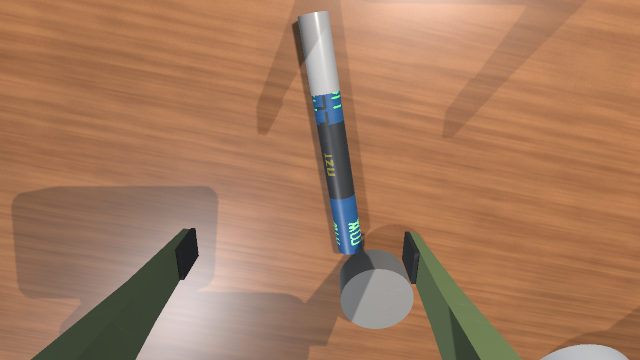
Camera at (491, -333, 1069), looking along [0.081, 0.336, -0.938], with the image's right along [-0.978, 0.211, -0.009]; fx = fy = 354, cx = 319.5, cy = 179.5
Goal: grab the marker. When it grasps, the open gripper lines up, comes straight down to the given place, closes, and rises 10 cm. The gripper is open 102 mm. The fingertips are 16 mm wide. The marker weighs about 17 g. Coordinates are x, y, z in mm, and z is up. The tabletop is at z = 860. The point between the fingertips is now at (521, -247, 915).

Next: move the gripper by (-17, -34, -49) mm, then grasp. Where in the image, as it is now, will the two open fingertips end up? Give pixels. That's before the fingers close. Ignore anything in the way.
(233, 144) and (406, 147)

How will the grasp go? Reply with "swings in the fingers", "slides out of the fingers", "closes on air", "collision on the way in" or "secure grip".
secure grip

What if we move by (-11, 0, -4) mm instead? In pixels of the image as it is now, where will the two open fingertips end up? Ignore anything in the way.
(221, 233) and (423, 236)

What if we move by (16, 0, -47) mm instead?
(198, 208) and (361, 210)

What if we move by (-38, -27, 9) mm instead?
(252, 184) and (486, 188)
